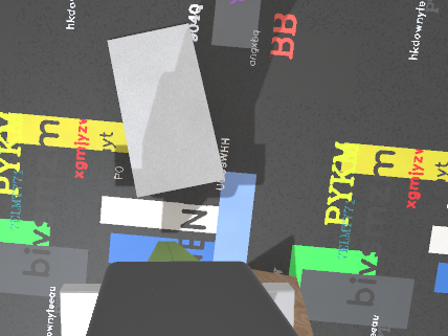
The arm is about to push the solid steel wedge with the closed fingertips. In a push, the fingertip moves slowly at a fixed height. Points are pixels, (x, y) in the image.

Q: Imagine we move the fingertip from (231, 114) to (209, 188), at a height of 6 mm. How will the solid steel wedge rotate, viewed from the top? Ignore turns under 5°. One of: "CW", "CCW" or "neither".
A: CW
